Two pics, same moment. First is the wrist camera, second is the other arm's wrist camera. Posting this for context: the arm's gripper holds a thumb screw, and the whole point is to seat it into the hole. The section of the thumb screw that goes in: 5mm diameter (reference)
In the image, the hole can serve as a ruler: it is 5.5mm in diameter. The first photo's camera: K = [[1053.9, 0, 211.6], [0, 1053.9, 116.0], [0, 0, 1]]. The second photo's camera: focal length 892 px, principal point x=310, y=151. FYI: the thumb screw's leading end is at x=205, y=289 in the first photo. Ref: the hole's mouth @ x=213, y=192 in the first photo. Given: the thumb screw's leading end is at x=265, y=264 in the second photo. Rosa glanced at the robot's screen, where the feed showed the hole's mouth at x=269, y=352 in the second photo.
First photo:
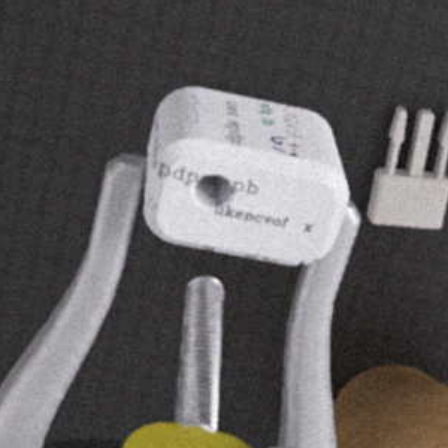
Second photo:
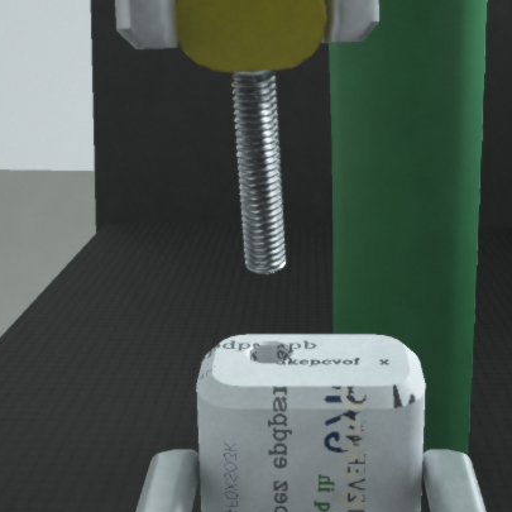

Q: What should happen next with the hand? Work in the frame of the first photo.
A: Swing the thumb screw's tail end 4 degrees right and 7 degrees closer to the camera, pivoting on its tip. Move the thumb screw 2 mm right and 6 mm closer to the camera. Then push it straight in.
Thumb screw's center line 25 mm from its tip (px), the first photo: x=194, y=438
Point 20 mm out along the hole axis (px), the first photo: x=217, y=270
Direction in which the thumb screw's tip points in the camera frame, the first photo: [0.04, -0.54, 0.84]
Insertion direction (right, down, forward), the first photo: [-0.03, -0.43, 0.90]
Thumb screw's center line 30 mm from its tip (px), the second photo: x=250, y=22
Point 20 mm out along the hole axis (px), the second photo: x=267, y=208
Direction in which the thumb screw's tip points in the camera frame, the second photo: [0.04, 0.92, 0.39]
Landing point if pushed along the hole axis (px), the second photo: x=267, y=376
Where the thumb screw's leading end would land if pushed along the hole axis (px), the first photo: x=203, y=230

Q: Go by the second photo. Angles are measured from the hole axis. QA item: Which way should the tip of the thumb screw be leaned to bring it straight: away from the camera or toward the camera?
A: The tip should be leaned 8° toward the camera.

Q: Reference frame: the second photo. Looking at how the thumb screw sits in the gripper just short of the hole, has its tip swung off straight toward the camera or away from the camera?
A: Its tip has swung 8° away from the camera.

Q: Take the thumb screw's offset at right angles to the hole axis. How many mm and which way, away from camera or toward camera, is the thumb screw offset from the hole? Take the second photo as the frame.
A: 6 mm toward the camera.

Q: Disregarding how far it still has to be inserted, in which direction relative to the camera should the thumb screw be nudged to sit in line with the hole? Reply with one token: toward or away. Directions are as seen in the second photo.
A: away
